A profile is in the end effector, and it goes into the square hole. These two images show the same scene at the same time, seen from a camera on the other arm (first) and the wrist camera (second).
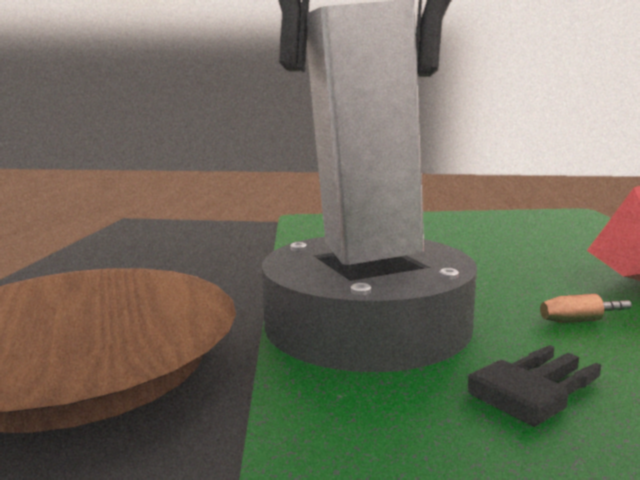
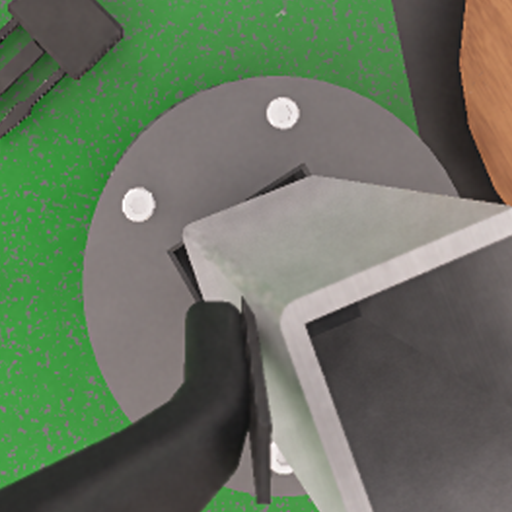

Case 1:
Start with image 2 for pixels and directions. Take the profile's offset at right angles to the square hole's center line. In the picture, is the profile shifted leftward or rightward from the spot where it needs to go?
It's shifted leftward.

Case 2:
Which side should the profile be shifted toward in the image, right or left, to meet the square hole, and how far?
Right, 1.2 mm

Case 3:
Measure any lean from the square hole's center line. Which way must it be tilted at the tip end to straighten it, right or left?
right

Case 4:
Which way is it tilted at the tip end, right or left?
left

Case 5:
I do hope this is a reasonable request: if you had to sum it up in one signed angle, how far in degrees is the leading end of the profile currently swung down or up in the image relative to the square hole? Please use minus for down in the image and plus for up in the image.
-2°

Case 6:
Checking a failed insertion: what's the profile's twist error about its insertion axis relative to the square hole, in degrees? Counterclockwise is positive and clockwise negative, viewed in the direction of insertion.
-12°

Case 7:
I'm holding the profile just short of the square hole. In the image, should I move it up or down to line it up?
down

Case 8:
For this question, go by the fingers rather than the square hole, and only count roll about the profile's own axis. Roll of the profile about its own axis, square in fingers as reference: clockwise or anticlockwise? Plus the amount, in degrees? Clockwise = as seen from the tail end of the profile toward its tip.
Anticlockwise, 21 deg

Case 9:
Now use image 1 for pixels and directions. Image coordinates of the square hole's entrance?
[369, 261]

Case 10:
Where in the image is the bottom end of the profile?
[372, 246]

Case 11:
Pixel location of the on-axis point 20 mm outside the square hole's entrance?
[370, 209]

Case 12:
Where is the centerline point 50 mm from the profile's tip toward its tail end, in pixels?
[363, 108]

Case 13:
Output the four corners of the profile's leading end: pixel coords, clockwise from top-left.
[324, 240], [397, 229], [426, 251], [343, 265]

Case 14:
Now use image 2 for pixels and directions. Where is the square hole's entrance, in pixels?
[279, 278]

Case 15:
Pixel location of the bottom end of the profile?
[278, 275]

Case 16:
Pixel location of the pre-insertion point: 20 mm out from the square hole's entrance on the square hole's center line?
[297, 301]

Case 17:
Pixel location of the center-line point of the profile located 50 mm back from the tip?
[360, 331]

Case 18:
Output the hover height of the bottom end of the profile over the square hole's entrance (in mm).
6.5 mm

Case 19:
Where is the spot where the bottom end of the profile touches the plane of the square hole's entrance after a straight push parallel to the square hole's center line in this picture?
[273, 269]

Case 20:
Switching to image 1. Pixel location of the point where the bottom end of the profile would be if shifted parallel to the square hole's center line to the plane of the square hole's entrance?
[372, 262]

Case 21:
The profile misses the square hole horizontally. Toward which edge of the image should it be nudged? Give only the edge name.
left

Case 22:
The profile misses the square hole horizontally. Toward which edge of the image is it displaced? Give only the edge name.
right
